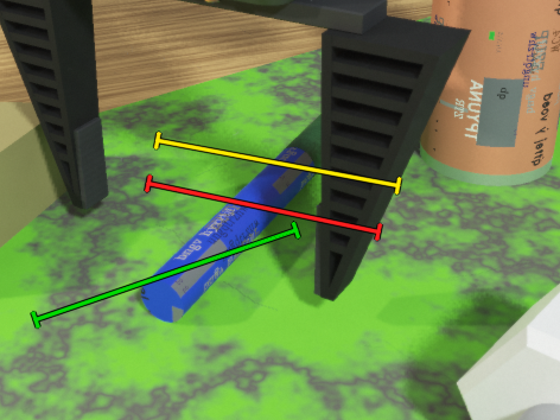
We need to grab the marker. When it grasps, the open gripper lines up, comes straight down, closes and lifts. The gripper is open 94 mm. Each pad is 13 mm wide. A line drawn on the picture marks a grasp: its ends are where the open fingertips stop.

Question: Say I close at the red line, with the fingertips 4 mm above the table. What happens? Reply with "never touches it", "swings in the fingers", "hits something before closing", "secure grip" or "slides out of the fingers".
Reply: secure grip
